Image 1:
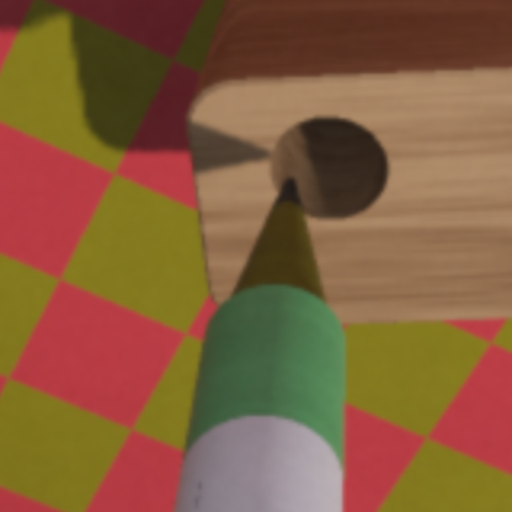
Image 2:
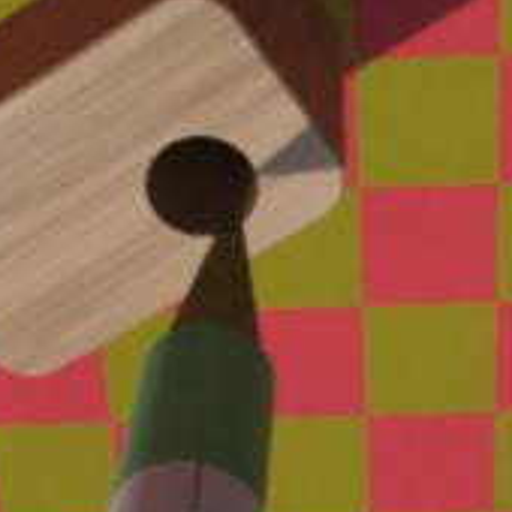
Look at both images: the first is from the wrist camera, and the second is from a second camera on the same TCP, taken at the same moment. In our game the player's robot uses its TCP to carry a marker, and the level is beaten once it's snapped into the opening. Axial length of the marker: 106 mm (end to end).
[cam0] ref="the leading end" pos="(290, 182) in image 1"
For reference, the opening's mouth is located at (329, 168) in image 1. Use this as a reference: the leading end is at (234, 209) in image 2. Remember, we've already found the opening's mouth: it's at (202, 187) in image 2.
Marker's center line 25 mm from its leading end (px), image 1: (278, 299)
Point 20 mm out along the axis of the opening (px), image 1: (316, 260)
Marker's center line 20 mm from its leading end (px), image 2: (220, 304)
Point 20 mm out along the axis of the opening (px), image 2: (188, 268)
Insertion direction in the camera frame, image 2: [0.02, -0.40, 0.91]
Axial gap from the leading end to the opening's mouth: 7 mm
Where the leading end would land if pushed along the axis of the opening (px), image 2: (237, 184)
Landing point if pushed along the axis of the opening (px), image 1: (294, 154)
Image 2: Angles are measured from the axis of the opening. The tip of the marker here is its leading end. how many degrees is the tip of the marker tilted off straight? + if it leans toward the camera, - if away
+3°
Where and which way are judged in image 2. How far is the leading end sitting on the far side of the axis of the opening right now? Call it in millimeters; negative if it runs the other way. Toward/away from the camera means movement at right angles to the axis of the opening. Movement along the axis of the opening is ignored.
-1
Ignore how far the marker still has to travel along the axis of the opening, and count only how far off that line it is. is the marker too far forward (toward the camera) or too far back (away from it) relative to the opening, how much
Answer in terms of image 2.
too far forward, 1 mm
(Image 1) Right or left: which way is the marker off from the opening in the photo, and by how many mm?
Left, 4 mm
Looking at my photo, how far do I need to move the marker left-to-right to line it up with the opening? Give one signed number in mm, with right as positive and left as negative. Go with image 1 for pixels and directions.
+4 mm
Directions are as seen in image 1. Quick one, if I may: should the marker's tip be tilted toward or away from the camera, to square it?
Toward
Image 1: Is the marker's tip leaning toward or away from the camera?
It's leaning away from the camera.
